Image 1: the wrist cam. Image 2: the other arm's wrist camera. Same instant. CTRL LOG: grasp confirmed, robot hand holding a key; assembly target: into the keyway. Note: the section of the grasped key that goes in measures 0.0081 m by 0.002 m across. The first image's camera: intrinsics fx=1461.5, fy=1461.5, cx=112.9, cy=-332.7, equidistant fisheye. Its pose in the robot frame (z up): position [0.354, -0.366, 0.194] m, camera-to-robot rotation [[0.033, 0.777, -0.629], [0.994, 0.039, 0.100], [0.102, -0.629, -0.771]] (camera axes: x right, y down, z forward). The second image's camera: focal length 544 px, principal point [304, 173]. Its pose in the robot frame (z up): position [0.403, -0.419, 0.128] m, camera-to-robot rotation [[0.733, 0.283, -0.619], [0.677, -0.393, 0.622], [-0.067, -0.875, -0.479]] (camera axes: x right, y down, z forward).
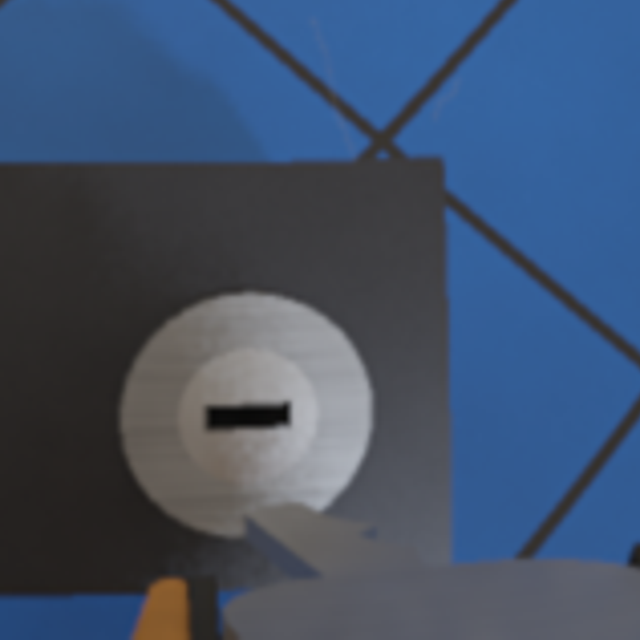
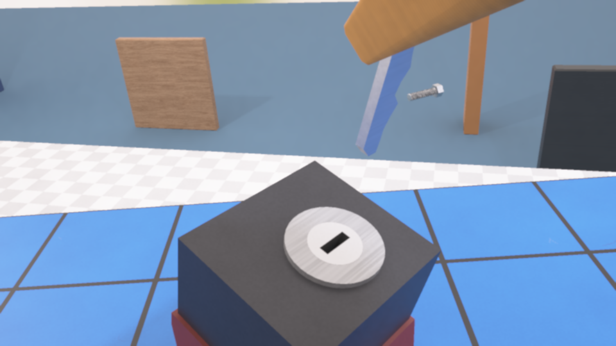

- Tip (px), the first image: [286, 515]
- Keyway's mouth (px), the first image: [248, 416]
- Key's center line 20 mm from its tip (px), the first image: [363, 569]
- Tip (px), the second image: [368, 151]
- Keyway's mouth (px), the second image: [335, 242]
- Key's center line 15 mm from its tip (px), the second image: [388, 88]
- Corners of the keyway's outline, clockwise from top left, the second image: [319, 248], [342, 231], [350, 237], [327, 254]
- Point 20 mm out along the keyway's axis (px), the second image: [351, 183]
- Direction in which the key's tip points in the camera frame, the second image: [-0.17, 0.76, 0.62]
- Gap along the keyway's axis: 33.3 mm
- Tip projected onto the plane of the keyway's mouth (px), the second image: [337, 259]
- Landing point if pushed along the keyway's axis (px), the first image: [212, 454]
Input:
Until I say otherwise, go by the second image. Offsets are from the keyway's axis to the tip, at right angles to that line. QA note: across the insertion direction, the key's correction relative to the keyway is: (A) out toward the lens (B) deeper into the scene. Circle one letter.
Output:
B
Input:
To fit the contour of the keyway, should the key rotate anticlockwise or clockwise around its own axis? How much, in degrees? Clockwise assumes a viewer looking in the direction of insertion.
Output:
1 deg anticlockwise
